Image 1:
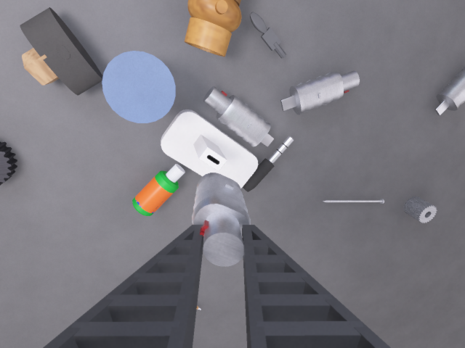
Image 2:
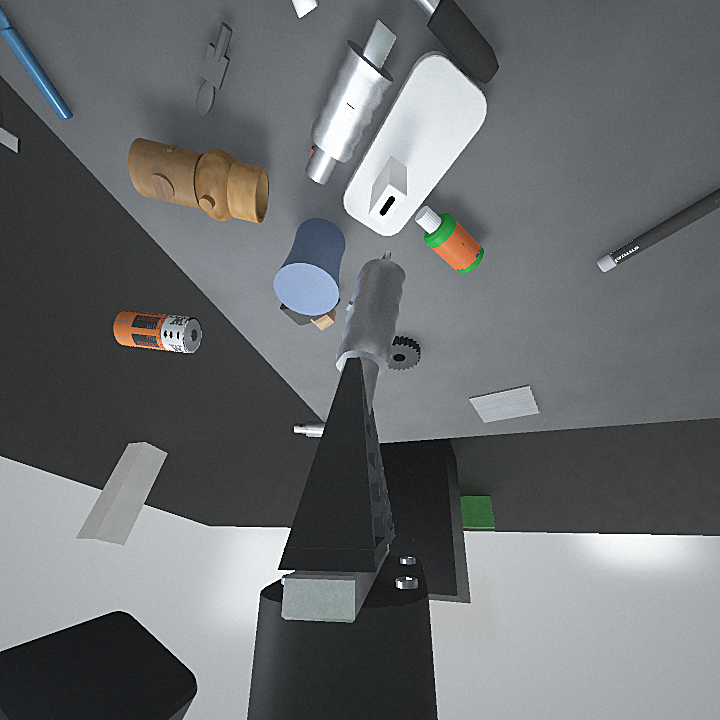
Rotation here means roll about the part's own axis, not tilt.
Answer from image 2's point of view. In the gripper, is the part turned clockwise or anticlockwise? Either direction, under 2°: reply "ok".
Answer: clockwise
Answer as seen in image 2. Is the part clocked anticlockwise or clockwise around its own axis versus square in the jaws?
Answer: clockwise
